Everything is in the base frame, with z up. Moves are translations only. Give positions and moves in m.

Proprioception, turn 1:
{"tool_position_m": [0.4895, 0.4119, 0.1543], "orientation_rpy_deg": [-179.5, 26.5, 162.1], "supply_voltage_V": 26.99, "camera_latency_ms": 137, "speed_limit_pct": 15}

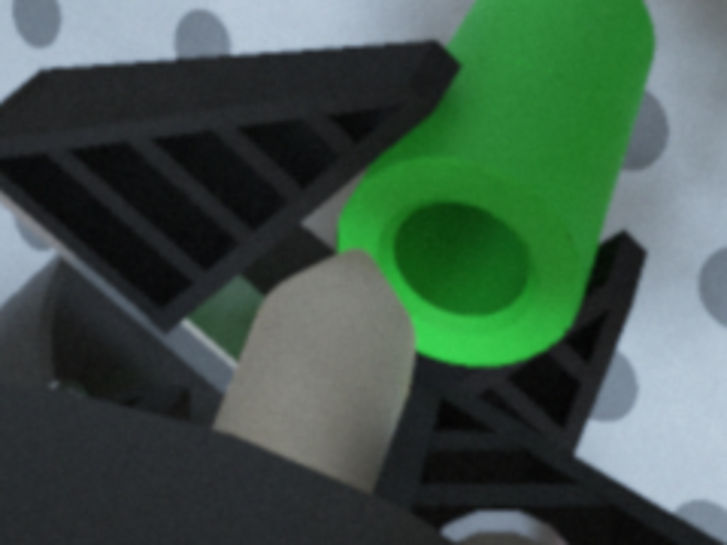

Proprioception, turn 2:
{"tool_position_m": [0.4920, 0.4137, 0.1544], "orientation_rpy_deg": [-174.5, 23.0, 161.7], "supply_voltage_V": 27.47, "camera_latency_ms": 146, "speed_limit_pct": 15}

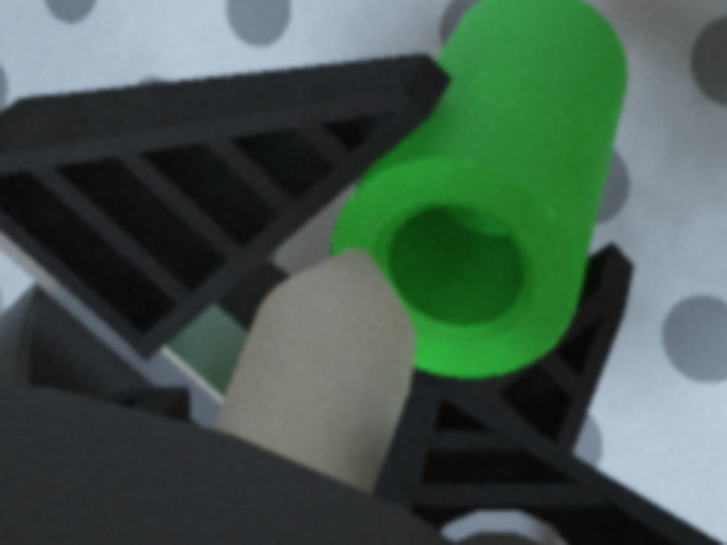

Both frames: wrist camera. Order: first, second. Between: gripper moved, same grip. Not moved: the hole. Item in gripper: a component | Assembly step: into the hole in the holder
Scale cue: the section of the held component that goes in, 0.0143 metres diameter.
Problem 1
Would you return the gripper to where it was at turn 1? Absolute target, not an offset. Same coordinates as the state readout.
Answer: [0.4895, 0.4119, 0.1543]

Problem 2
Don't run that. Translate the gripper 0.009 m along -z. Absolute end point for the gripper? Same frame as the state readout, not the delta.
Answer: [0.4920, 0.4137, 0.1454]
